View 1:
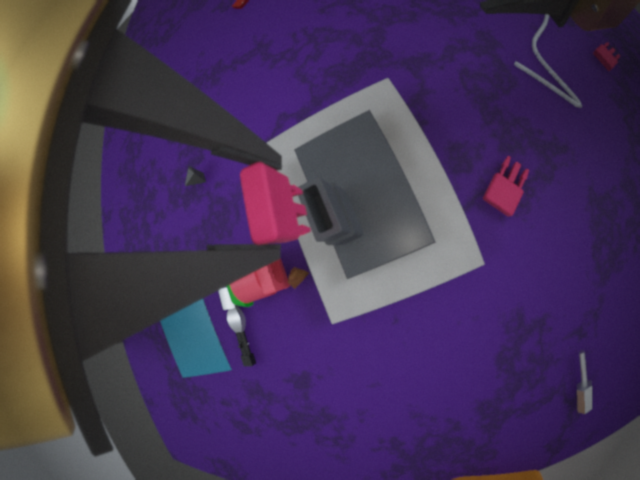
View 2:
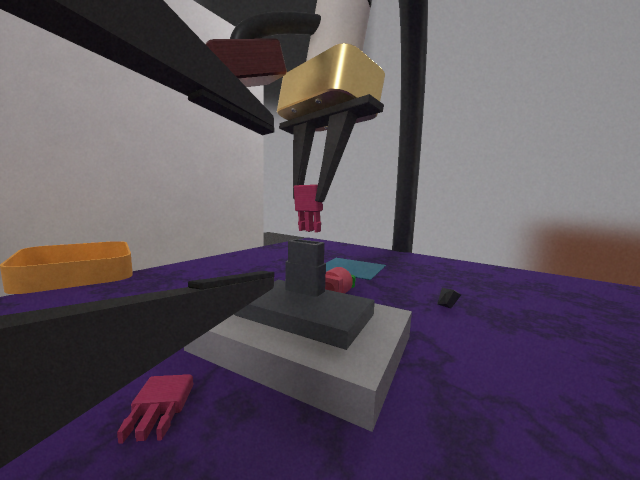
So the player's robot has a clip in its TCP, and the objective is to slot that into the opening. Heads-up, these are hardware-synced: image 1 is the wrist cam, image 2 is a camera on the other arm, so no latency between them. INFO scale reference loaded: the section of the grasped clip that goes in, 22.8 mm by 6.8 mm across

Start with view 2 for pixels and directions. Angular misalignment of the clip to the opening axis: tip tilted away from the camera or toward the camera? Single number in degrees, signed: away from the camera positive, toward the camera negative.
1
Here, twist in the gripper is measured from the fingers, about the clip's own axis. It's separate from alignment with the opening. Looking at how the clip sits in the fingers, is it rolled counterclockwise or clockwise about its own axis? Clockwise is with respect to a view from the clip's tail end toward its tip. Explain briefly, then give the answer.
Across its tip, its midline runs from (301, 230) to (318, 232)
Square in the fingers, that would run from (303, 230) to (316, 232)
So it's rolled about 13° counterclockwise
Answer: counterclockwise
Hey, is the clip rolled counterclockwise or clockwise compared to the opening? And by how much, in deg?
11° clockwise
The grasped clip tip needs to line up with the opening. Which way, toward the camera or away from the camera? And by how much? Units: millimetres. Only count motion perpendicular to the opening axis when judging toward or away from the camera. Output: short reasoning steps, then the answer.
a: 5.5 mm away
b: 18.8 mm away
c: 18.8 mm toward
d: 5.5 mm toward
View 2: tip at (309, 231), opening at (306, 241)
View 1: tip at (299, 212), opening at (317, 208)
Let g be the gap along the axis, d the offset away from view 2's camera, and s the offset to the right in view 2
s ≈ 2.9 mm
In view 2 it looks 9.5 mm out along the axis: 0.98 g + 0.18 d = 9.5
In view 1 it looks 4.4 mm across the axis (down is positive): 0.96 d - 0.29 s = 4.4
Solving: g = 8.7 mm, d = 5.5 mm
Answer: d
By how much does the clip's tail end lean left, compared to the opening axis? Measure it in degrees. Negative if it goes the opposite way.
4
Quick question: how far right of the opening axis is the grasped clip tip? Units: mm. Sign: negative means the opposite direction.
2.9
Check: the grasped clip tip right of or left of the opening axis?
right
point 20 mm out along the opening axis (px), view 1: (300, 202)
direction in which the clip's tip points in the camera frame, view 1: [0.26, -0.03, 0.97]
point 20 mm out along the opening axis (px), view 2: (306, 219)
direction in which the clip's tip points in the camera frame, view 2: [0.04, 0.98, 0.20]
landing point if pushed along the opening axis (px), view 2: (309, 240)
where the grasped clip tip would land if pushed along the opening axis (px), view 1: (306, 214)
